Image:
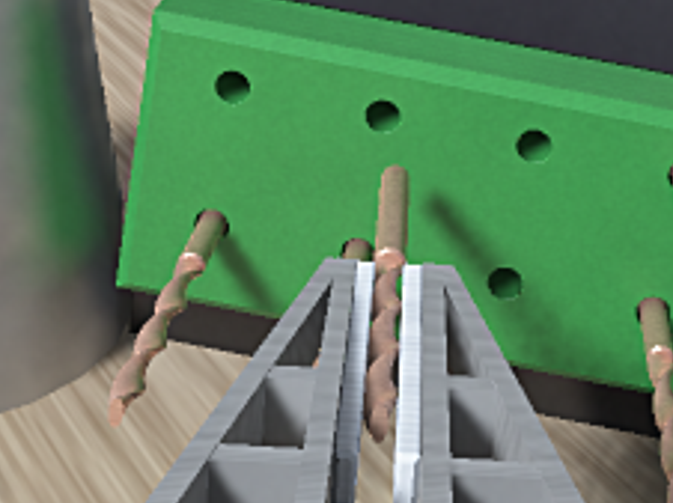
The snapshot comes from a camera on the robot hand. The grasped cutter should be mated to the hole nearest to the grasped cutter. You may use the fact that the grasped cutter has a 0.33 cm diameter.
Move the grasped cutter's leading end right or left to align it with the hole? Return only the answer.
left

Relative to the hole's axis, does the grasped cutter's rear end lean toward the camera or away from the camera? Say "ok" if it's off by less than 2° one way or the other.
toward

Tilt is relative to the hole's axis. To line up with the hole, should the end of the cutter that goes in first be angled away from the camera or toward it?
toward

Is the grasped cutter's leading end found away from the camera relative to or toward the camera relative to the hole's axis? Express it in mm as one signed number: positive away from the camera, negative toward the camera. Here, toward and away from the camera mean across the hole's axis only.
4.0

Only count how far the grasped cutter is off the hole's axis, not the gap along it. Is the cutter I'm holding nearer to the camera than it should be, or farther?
It's farther than it should be.
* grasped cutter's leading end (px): (395, 177)
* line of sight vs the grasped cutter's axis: 21°
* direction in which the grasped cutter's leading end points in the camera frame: [0.00, -0.17, 0.98]
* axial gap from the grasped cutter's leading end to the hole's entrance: 7.0 mm
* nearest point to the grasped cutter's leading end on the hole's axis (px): (376, 139)
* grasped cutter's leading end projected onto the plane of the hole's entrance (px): (401, 154)
